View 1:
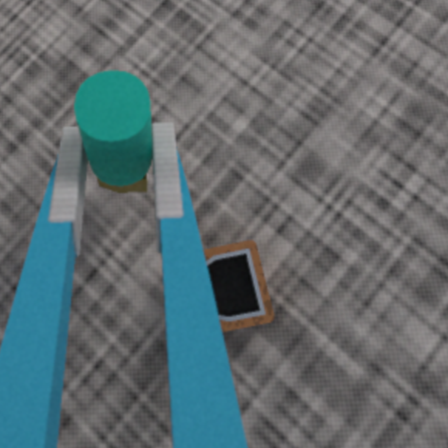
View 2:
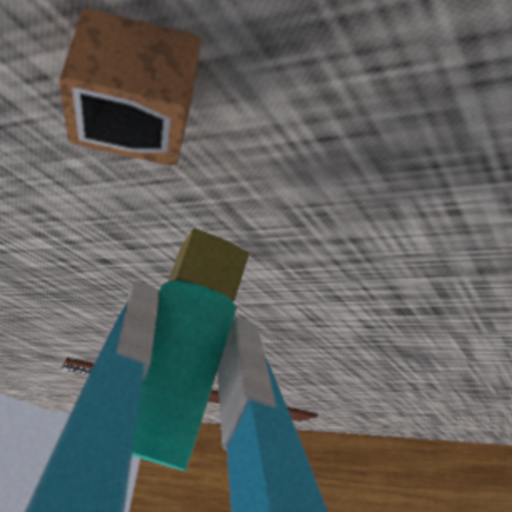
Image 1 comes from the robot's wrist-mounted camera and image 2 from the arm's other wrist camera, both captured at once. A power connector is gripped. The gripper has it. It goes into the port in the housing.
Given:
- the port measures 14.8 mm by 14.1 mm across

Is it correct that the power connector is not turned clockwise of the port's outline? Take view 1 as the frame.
No

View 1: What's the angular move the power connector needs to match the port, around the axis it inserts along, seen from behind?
8 degrees counterclockwise

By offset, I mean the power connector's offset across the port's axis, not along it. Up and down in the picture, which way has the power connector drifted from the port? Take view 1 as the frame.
Up

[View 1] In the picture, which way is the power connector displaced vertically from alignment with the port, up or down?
Up

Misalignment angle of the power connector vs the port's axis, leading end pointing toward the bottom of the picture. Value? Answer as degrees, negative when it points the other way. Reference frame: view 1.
4

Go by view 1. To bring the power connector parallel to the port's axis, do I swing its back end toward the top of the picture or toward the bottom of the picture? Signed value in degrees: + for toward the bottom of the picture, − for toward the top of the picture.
4

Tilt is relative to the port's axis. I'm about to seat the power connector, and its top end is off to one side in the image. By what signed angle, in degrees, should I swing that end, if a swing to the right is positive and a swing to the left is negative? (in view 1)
-6°
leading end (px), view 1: [122, 168]
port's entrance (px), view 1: [227, 286]
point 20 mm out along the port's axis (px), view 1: [226, 281]
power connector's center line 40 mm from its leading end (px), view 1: [114, 116]
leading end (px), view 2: [215, 247]
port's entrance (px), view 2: [122, 125]
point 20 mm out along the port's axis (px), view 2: [94, 228]
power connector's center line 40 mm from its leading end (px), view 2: [157, 423]
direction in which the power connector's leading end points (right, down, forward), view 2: [0.27, -0.89, 0.35]
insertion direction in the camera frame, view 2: [0.15, -0.91, 0.39]
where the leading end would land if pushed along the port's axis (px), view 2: [218, 232]
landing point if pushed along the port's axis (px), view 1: [124, 171]

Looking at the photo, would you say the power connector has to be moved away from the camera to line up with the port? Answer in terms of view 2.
No
